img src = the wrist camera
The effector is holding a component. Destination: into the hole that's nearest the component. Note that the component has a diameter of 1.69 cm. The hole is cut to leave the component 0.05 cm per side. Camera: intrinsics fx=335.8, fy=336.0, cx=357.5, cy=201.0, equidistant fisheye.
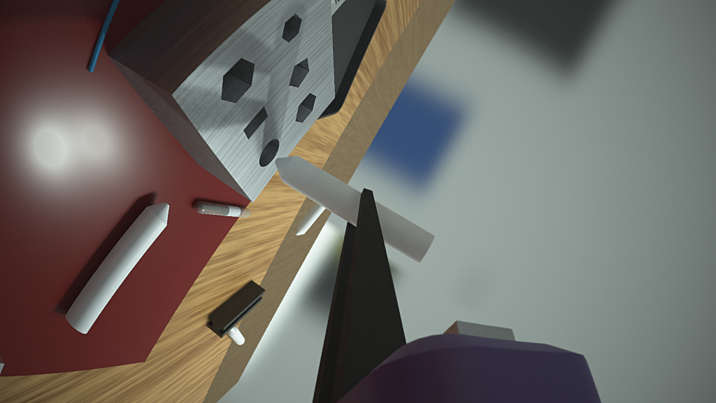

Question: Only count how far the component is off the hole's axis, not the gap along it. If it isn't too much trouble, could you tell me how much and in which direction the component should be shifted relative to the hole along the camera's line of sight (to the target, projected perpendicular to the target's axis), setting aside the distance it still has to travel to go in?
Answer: 3 mm toward the camera

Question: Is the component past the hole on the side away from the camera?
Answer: Yes

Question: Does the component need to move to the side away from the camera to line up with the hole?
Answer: No

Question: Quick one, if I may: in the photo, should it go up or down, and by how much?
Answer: Up, 2 mm

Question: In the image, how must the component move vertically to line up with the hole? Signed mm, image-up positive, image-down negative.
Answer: +2 mm

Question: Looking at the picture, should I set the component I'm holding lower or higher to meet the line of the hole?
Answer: higher
